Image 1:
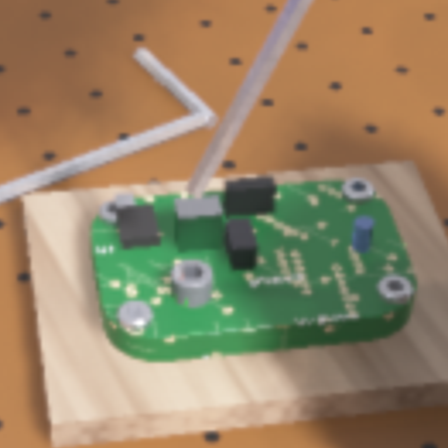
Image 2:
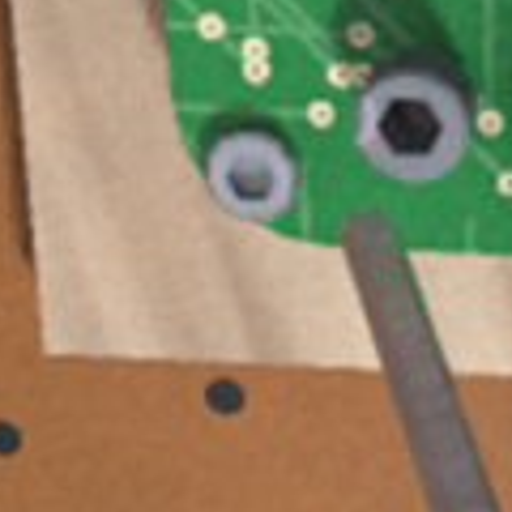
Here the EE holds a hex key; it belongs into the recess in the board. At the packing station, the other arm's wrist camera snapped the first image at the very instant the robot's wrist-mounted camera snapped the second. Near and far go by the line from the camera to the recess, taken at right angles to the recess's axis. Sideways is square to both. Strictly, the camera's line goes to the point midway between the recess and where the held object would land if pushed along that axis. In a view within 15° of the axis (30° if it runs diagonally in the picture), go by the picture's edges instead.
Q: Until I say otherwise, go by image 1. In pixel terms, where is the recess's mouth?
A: [191, 271]
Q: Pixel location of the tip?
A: [194, 191]
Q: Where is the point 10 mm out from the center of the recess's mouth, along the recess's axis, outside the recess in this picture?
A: [192, 230]
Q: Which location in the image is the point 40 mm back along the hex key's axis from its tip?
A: [288, 20]
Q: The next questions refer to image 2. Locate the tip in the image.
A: [368, 231]
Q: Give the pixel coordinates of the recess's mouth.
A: [410, 127]
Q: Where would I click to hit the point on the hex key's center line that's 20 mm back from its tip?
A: [435, 424]
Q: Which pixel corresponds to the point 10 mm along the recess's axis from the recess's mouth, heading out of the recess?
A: [388, 180]
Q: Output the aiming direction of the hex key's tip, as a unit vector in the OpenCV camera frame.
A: [-0.30, -0.63, 0.72]
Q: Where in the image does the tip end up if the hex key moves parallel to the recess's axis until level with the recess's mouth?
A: [410, 127]
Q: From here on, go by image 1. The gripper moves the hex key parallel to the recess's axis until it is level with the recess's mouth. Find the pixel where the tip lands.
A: [192, 271]
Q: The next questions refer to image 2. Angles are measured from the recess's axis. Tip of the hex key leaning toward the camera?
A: Yes
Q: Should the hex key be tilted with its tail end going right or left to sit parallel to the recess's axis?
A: left
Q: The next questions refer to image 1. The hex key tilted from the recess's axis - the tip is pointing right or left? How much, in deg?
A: left, 20.0 degrees
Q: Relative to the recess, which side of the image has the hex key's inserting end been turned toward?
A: Left
